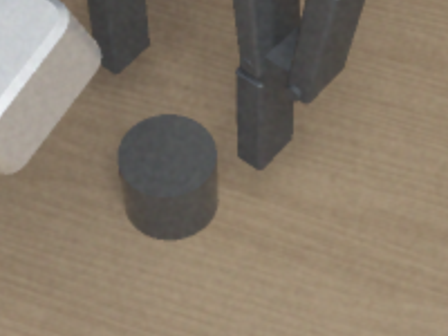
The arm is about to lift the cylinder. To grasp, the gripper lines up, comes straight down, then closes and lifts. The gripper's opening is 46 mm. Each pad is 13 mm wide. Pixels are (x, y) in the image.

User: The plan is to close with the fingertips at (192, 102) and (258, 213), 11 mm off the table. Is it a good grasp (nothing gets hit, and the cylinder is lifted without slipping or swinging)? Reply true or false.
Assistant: false
